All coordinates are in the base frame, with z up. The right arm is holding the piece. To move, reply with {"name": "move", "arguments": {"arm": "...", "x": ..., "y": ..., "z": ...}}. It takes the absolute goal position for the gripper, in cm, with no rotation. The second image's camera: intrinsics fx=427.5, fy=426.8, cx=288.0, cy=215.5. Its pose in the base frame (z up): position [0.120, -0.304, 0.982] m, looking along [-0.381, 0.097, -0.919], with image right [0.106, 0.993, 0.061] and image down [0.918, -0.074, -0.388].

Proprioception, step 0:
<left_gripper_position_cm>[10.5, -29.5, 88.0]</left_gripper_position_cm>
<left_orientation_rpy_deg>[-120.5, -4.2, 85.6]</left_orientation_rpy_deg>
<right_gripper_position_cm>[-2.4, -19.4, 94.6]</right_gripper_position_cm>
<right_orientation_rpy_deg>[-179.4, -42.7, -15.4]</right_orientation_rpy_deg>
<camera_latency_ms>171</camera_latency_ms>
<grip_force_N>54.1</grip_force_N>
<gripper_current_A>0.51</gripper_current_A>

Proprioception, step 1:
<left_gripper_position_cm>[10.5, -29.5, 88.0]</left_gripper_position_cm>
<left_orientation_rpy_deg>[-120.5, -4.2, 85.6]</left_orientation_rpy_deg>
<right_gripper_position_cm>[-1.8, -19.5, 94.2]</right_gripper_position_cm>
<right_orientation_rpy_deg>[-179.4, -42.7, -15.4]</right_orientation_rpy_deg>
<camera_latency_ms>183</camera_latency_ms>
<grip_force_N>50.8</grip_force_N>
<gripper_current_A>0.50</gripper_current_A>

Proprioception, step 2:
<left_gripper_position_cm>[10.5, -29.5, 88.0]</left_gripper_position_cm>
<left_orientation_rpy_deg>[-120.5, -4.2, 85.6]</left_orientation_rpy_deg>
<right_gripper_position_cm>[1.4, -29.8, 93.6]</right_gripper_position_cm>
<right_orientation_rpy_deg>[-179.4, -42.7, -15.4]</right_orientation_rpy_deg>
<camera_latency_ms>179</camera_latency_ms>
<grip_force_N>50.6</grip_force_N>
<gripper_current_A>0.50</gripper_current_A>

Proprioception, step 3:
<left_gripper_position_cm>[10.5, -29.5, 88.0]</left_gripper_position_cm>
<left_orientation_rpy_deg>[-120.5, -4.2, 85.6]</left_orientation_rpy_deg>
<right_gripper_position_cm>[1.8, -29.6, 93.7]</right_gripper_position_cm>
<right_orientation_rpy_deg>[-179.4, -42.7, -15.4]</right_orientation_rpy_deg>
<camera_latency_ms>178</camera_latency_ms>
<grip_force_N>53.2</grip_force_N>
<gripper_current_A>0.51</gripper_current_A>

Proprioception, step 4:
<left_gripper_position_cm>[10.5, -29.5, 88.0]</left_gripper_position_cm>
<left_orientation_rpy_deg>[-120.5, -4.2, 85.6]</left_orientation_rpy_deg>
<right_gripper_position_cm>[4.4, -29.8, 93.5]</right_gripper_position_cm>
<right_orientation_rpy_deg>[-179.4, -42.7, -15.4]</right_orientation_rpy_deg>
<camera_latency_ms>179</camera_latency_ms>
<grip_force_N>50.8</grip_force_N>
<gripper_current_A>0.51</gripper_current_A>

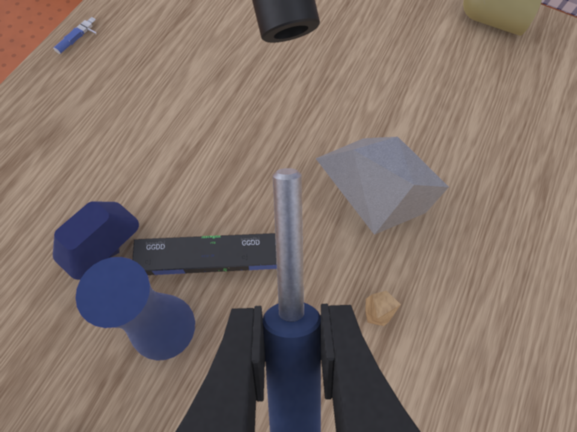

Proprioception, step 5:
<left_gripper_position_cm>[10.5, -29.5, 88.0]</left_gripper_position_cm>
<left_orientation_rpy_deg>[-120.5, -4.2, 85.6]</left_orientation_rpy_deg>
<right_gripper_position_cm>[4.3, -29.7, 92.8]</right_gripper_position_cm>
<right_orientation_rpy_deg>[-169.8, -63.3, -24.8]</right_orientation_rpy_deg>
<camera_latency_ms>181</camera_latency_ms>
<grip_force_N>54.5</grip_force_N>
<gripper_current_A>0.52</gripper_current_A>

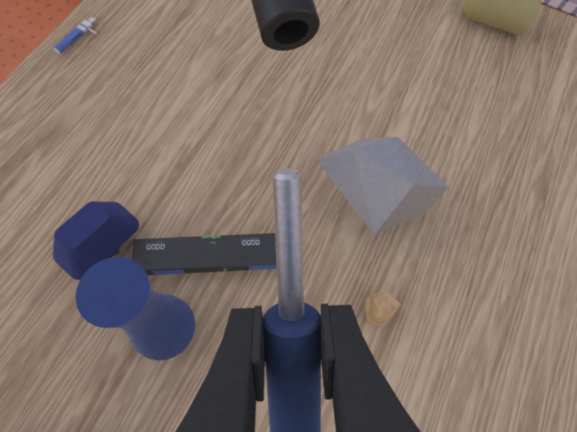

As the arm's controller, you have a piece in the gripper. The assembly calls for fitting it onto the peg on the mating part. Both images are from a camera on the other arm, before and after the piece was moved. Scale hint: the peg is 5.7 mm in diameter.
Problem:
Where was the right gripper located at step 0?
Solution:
[-2.4, -19.4, 94.6]

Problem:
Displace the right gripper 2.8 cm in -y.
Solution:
{"name": "move", "arguments": {"arm": "right", "x": 4.3, "y": -32.5, "z": 92.8}}
